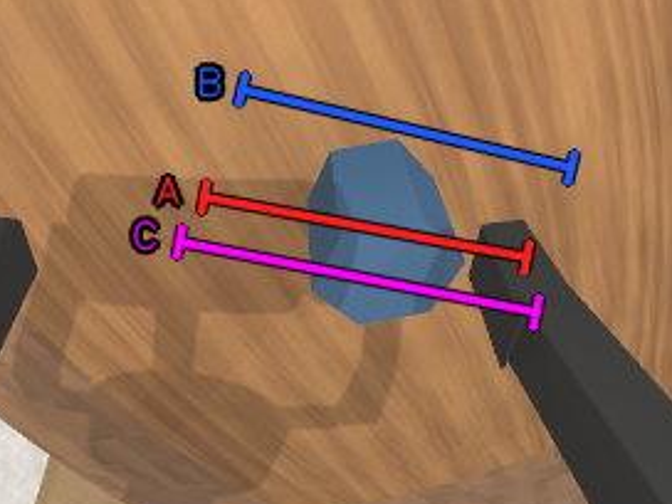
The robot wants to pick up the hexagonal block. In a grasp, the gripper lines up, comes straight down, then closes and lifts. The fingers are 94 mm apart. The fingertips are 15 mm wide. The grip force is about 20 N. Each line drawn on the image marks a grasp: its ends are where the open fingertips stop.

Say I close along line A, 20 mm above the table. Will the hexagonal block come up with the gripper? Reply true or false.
true
